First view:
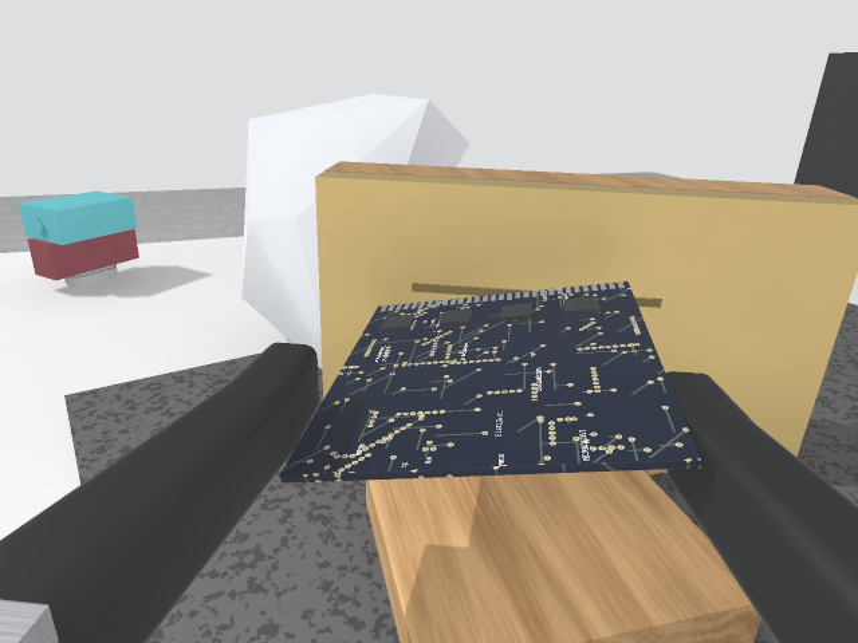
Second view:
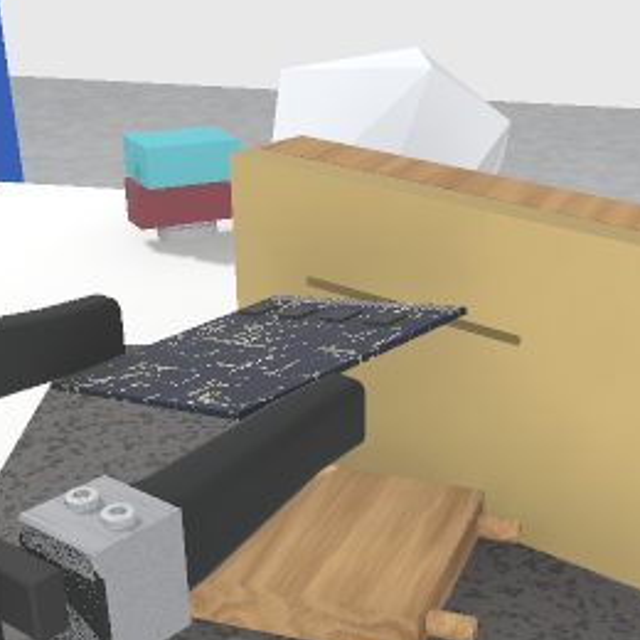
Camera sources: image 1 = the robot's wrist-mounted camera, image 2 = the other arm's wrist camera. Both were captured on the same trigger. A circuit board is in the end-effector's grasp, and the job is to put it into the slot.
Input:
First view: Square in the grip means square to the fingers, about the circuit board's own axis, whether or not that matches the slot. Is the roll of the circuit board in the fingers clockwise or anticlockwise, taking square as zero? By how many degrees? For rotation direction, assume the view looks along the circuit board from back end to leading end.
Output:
11.7° anticlockwise
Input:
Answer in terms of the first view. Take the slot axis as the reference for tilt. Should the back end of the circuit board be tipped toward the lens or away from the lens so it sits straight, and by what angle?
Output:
Toward the lens, 1.7°
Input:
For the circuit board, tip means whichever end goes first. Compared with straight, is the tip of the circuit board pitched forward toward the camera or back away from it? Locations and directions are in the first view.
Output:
The tip is pitched forward toward the camera.
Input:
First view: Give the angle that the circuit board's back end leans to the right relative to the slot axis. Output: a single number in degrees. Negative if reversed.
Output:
-4.0
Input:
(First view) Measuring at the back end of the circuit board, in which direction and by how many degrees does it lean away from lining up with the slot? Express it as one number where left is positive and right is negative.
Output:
+4.0°
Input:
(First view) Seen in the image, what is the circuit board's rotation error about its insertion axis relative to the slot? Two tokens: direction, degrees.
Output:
anticlockwise 11.6
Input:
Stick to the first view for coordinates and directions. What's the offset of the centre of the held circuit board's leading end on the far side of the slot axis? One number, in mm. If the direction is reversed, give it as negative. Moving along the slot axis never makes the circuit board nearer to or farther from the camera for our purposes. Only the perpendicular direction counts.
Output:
-2.1
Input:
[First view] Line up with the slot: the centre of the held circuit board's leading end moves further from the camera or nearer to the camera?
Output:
further
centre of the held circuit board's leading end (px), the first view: (498, 297)
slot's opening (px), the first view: (534, 295)
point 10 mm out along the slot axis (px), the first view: (537, 309)
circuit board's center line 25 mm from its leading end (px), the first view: (492, 342)
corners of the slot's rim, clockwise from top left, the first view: (413, 282), (661, 298), (659, 307), (412, 291)
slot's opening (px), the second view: (407, 309)
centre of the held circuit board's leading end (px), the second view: (365, 303)
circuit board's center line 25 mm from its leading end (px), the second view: (289, 335)
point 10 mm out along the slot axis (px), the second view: (380, 320)
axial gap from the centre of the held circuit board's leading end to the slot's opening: 3.7 mm
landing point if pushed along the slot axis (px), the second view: (375, 299)
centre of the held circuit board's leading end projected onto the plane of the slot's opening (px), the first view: (497, 292)
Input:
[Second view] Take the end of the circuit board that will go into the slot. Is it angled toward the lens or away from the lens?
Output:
Toward the lens
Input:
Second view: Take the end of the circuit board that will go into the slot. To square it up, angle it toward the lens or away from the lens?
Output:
Away from the lens
